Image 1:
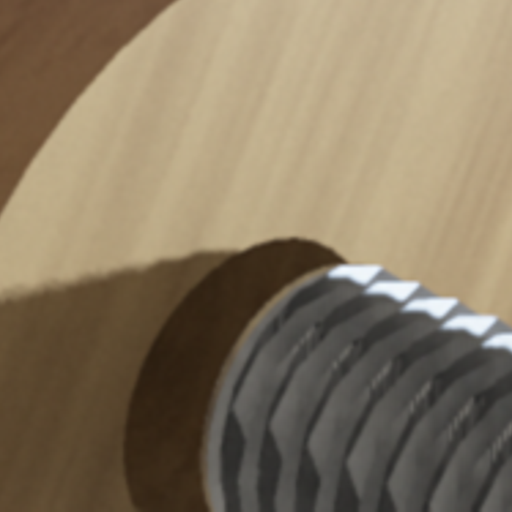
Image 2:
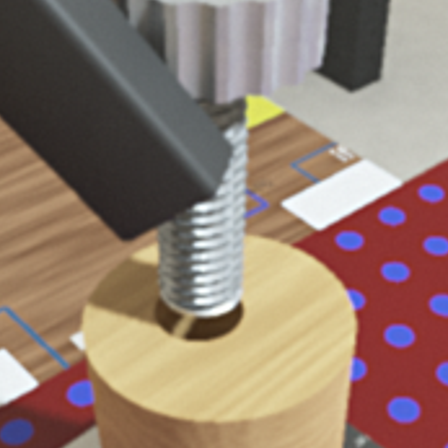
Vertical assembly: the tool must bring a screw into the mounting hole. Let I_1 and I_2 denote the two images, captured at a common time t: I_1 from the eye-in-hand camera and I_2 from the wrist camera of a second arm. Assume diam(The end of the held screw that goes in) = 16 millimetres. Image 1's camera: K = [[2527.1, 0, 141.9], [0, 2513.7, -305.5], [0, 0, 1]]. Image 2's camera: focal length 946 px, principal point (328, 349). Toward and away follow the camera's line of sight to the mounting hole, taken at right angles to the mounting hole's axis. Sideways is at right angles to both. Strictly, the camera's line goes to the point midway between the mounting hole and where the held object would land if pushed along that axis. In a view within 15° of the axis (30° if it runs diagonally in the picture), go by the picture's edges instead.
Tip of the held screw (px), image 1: (311, 409)
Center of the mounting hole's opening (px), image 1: (253, 397)
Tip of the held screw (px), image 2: (201, 291)
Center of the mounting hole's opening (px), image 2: (199, 310)
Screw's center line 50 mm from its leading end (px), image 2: (199, 39)
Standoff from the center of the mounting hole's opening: 0.41 cm
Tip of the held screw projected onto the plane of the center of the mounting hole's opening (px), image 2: (201, 307)
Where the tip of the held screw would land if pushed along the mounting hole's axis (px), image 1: (256, 377)
